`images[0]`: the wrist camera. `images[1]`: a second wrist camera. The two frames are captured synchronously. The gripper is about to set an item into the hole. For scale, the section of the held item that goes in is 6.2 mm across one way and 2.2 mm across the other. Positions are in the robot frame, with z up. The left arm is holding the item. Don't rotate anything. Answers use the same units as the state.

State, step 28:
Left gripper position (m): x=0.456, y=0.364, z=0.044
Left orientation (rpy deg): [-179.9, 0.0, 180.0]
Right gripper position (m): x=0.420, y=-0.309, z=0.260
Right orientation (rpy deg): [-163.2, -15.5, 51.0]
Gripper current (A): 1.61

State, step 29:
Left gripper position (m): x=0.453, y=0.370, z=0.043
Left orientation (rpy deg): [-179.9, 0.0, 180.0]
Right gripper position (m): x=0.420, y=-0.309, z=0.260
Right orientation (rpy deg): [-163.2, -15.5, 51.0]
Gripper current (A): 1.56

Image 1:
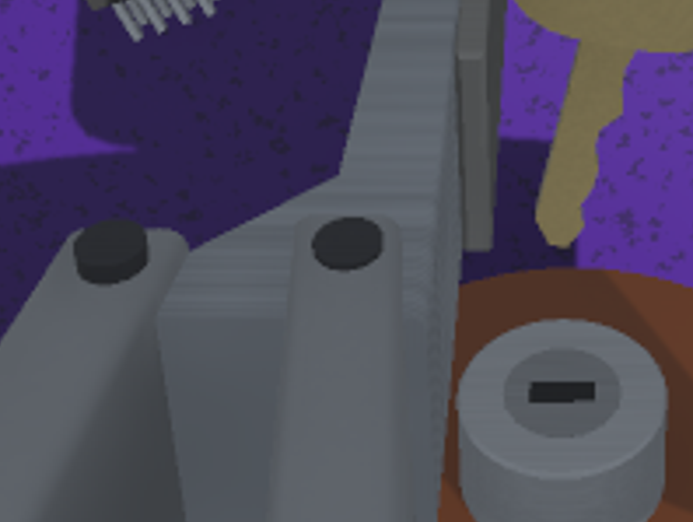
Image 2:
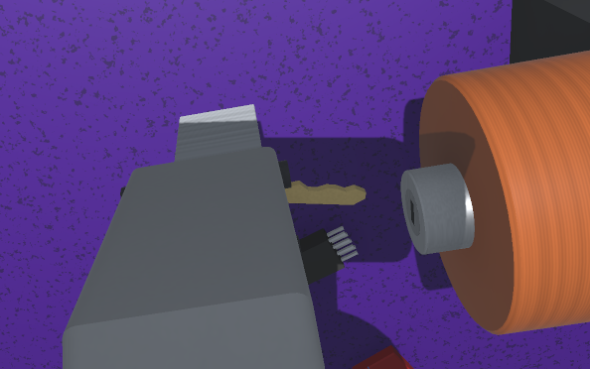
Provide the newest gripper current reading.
1.56 A
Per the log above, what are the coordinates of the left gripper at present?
x=0.453, y=0.370, z=0.043
